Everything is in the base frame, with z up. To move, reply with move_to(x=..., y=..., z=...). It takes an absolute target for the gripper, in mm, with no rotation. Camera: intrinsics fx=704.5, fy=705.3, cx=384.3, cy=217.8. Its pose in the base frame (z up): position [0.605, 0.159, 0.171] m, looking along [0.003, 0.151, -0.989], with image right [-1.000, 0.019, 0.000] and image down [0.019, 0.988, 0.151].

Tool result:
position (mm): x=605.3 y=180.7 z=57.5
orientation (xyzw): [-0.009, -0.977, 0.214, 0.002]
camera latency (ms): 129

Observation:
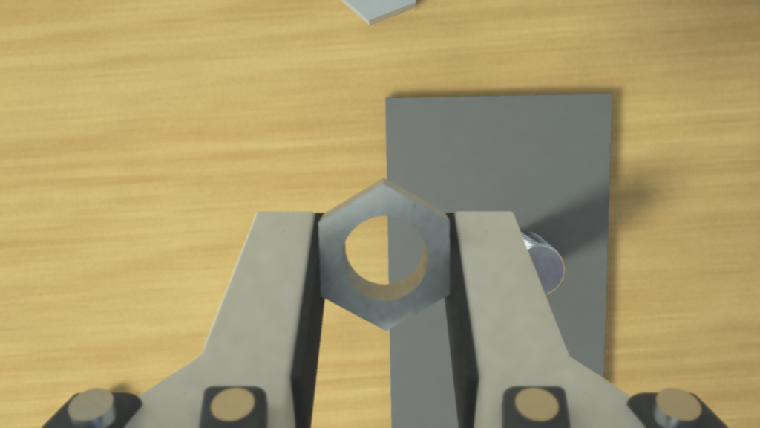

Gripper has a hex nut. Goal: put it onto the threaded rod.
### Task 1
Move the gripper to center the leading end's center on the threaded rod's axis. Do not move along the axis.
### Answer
move_to(x=571.8, y=194.3, z=57.5)
